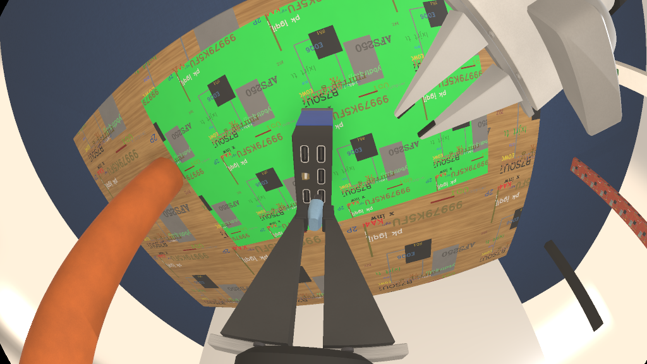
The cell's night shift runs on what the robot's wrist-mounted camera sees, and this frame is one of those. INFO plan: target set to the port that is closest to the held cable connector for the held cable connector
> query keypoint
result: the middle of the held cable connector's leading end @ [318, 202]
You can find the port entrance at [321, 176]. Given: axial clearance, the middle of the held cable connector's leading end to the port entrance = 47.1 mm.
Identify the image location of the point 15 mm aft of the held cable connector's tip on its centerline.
[315, 213]
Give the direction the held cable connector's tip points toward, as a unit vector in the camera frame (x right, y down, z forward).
[0.09, -0.53, 0.85]
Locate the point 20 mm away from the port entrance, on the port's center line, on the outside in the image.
[320, 187]
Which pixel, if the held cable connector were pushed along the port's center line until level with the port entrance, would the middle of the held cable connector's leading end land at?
[320, 172]
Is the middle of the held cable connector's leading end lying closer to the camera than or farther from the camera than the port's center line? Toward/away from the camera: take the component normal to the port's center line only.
Closer
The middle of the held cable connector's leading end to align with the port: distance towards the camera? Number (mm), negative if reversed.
-4.0
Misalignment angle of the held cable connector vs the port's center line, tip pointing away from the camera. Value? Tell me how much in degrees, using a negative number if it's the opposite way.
0
